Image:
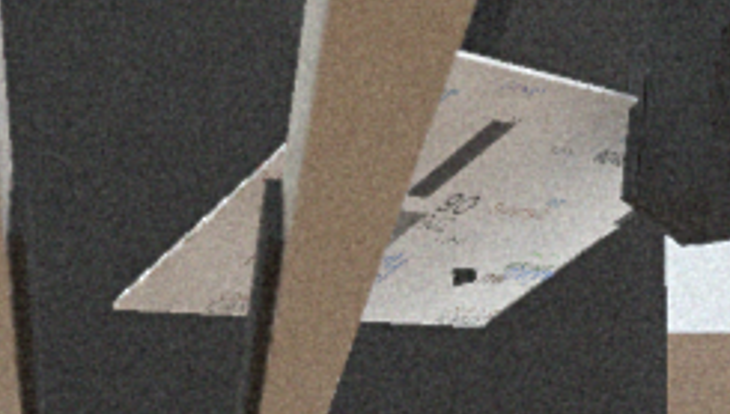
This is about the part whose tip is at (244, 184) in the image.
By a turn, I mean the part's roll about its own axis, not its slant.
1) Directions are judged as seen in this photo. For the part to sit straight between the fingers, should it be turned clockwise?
yes
